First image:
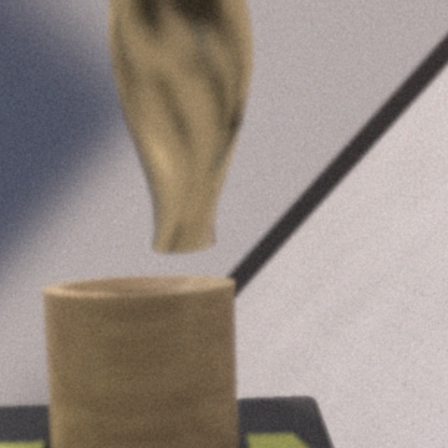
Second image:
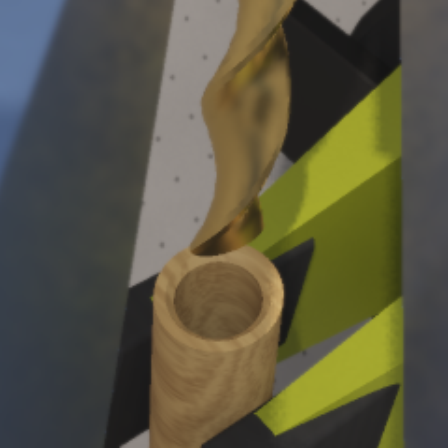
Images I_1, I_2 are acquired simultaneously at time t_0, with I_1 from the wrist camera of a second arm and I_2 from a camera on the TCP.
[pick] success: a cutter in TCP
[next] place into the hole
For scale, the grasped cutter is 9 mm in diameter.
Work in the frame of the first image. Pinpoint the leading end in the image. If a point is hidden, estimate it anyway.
(184, 244)
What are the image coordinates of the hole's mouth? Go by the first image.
(138, 284)
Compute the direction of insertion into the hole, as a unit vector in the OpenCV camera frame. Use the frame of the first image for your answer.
[0.04, 0.99, 0.16]
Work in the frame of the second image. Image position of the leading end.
(227, 236)
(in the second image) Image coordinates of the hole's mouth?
(219, 293)
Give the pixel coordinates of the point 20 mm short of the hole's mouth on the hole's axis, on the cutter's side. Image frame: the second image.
(228, 161)
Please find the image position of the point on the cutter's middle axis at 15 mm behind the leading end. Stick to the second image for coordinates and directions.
(242, 131)
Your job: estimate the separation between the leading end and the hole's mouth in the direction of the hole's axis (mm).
2.9
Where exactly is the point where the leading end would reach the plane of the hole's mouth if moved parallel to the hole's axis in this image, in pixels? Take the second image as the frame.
(225, 254)
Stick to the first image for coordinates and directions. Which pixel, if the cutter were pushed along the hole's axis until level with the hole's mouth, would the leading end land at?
(186, 288)
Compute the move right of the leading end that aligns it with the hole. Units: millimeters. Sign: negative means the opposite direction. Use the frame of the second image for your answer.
-0.4
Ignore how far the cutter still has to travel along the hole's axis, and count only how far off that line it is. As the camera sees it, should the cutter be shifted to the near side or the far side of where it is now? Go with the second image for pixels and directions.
the near side
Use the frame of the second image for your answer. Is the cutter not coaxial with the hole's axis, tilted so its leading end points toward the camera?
yes
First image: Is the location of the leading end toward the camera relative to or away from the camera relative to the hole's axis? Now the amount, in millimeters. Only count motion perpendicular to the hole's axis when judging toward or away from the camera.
3.7 mm toward
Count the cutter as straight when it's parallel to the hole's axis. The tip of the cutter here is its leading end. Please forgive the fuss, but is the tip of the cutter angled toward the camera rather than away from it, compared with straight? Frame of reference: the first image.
No
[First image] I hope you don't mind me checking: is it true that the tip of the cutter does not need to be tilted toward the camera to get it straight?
No
